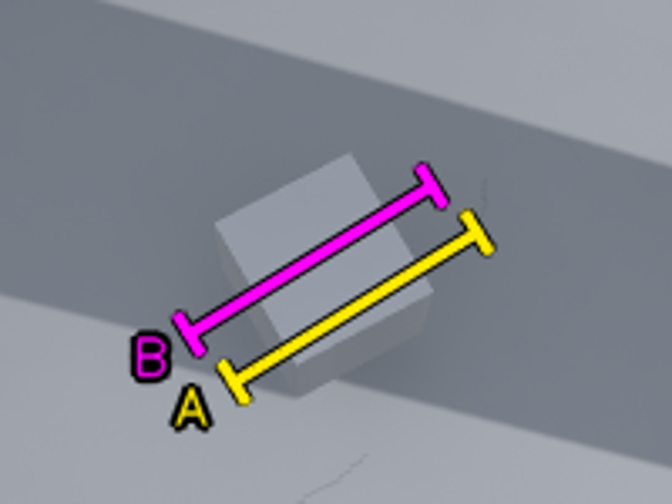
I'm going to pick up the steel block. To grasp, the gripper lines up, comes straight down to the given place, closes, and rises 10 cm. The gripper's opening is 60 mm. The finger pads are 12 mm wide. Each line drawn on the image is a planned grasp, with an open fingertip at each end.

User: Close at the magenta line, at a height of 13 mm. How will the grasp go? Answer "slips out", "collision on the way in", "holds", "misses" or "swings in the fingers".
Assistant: holds
